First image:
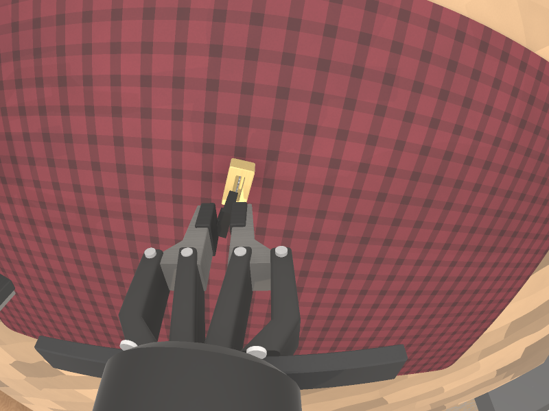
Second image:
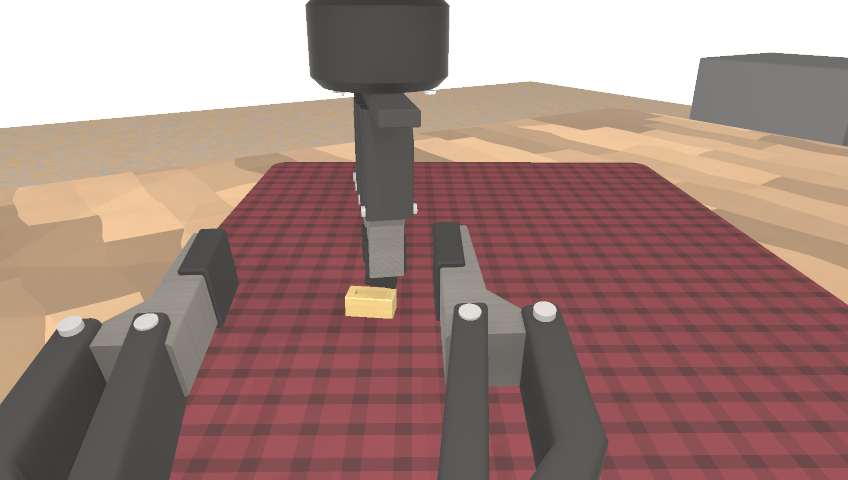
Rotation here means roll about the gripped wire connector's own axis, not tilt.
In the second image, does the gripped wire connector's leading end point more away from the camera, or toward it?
Away
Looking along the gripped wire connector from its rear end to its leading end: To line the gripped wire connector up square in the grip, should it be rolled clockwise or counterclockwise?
Counterclockwise
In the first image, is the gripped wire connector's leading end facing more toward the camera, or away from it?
Away
